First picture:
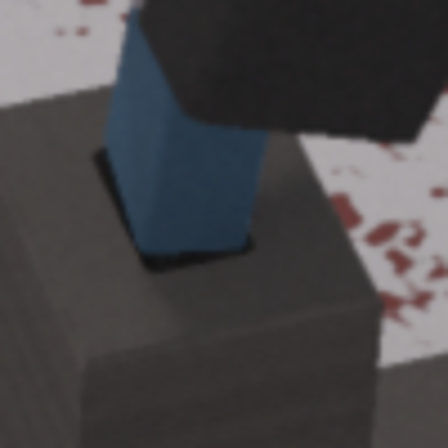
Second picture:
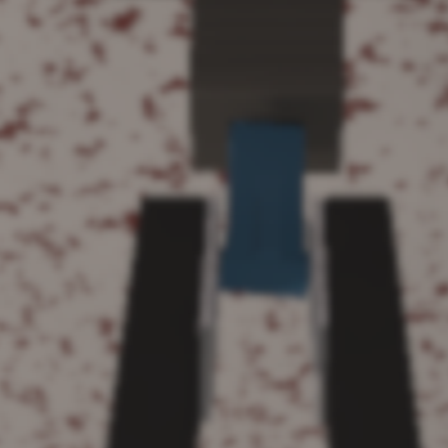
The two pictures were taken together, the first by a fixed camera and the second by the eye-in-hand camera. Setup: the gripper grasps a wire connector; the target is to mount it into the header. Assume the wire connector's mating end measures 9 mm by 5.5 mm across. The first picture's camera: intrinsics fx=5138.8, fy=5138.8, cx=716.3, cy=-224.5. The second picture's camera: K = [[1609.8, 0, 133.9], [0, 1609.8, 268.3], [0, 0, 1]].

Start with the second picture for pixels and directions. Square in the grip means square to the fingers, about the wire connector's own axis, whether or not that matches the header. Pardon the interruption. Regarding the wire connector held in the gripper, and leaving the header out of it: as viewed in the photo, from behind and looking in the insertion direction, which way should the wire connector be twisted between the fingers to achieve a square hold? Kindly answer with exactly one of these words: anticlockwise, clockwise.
anticlockwise
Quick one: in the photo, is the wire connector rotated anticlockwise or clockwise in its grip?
It's rotated clockwise in its grip.
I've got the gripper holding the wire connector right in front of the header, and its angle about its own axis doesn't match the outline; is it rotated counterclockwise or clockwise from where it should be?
It's rotated 6.5° clockwise from where it should be.
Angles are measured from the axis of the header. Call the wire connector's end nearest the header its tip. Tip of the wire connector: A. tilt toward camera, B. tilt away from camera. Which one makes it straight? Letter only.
A
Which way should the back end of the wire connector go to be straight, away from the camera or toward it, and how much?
Away from the camera, 6.6 degrees.
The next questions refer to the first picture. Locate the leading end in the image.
(173, 194)
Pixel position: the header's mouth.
(172, 201)
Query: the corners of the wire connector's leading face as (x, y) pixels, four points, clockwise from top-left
(101, 137), (206, 132), (246, 253), (138, 258)
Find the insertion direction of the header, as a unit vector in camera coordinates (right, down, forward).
[-0.11, 0.78, 0.62]
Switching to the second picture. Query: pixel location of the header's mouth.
(266, 135)
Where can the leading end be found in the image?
(266, 138)
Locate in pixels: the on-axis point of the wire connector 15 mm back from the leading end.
(264, 225)
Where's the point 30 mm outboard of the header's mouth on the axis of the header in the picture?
(263, 337)
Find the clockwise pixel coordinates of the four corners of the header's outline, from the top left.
(228, 120), (304, 120), (303, 150), (228, 150)
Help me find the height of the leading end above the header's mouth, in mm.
0
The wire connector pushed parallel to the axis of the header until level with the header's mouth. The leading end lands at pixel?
(266, 135)
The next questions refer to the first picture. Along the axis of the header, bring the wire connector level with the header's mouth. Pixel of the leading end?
(172, 201)
